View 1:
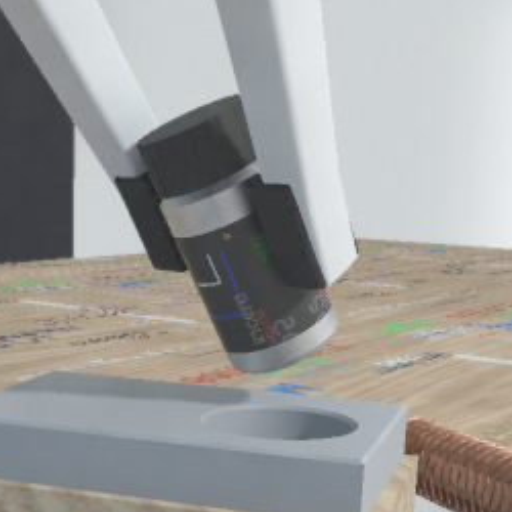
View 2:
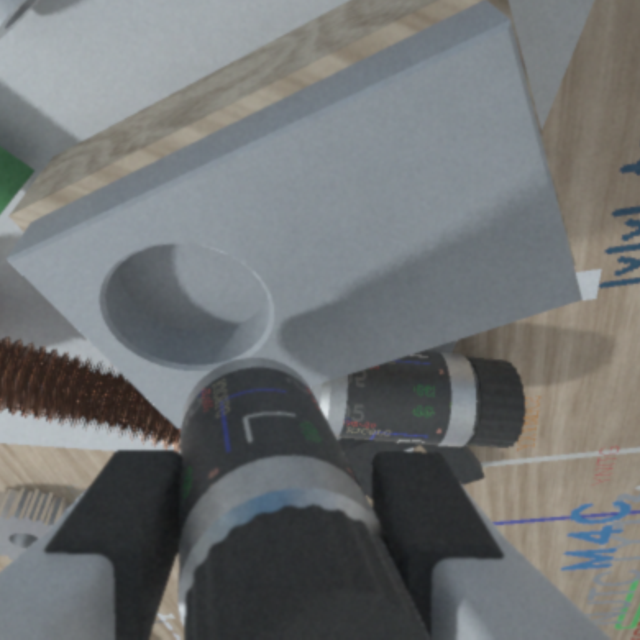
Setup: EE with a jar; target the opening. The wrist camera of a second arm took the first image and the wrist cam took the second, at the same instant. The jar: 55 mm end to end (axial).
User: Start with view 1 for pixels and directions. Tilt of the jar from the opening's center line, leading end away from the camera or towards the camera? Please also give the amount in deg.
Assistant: 12.8 degrees away

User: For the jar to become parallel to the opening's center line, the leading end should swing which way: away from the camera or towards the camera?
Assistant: towards

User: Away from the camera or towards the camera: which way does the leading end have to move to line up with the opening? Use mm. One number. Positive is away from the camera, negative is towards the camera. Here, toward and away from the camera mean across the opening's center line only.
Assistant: -19.9
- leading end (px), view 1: [287, 349]
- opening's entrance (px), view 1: [278, 420]
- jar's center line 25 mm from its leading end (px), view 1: [245, 250]
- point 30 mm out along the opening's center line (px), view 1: [286, 279]
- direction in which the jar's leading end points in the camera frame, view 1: [0.41, 0.83, 0.38]
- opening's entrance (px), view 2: [187, 312]
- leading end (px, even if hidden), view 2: [249, 417]
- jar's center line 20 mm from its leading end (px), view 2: [263, 479]
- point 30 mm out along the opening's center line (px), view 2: [157, 450]
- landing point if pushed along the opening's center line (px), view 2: [253, 368]
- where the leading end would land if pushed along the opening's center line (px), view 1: [284, 402]
